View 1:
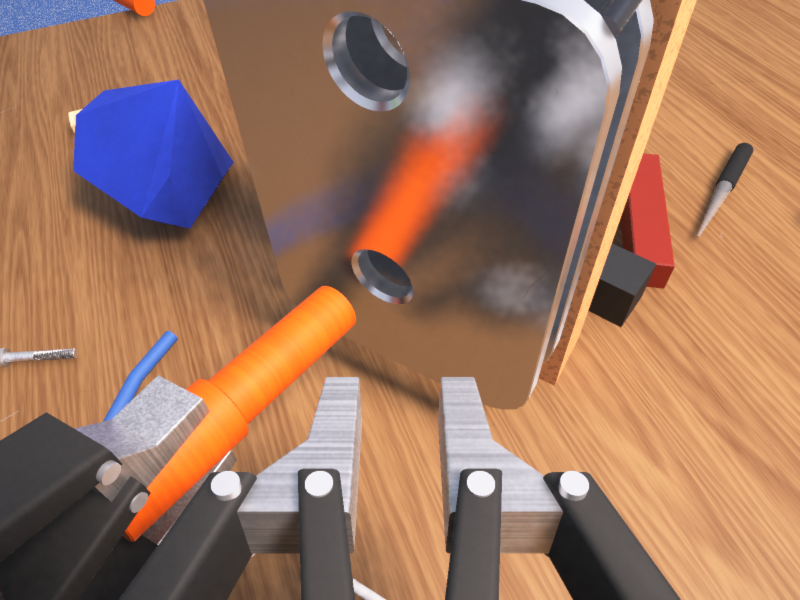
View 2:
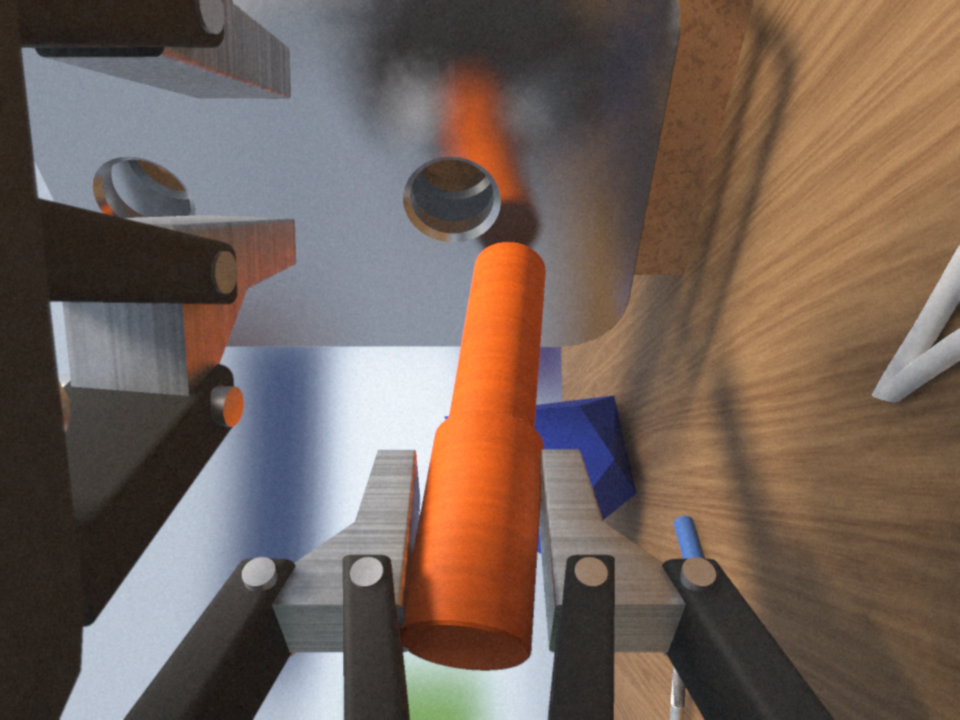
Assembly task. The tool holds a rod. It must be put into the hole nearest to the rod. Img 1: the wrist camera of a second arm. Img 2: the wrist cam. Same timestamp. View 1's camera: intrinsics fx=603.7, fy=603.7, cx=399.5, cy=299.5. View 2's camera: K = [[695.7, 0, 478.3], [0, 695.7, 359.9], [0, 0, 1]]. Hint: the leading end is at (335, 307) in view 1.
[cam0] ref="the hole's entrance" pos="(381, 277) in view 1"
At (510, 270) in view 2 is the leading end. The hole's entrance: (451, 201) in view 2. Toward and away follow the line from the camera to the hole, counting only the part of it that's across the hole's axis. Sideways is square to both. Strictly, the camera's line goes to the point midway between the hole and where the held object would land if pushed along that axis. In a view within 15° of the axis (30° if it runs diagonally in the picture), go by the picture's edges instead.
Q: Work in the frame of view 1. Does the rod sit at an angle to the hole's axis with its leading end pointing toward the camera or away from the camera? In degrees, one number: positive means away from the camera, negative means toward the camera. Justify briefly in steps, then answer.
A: Leading end at (335, 307)
50 mm back along its center line: (213, 414)
If it were straight, that would be at (230, 433)
The difference has a component of 2.5 px toward the camera
At about 0.89 px/mm, that's 2.5 / 0.89 = 2.8 mm
Its tail end leans asin(2.8 / 50) = 3° that way, so its leading end points away from the camera
Answer: +3

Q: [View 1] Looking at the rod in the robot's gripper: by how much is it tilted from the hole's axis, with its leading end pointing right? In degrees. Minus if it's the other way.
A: +8

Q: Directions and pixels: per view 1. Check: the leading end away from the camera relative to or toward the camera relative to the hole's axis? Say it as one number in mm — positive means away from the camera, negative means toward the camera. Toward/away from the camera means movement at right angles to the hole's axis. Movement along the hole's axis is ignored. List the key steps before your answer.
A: View 1: leading end at (335, 307), hole at (381, 277)
View 2: leading end at (510, 270), hole at (451, 201)
Let g be the gap along the axis, d the offset away from view 1's camera, and s the offset to the right in view 1
s ≈ -5.1 mm
In view 1 it looks 16.3 mm out along the axis: 0.84 g + 0.54 d + 0.01 s = 16.3
In view 2 it looks 13.9 mm across the axis (right is positive): 0.92 d + 0.4 s = 13.9
Solving: g = 8.3 mm, d = 17.3 mm
Answer: +17.3

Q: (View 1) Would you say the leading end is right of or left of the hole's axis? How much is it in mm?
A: 5.1 mm left
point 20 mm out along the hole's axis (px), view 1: (344, 324)
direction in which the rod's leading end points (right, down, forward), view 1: [0.59, -0.57, 0.58]
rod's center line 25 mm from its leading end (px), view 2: (500, 352)
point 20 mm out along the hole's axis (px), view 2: (449, 254)
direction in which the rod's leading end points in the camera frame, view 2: [0.11, -0.75, 0.65]
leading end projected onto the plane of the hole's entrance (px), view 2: (508, 248)
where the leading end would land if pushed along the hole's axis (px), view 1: (350, 289)

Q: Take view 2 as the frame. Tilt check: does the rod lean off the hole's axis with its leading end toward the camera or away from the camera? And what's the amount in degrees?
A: 5° toward

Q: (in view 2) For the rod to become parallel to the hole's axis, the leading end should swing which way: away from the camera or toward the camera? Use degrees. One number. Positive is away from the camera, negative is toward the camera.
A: +5
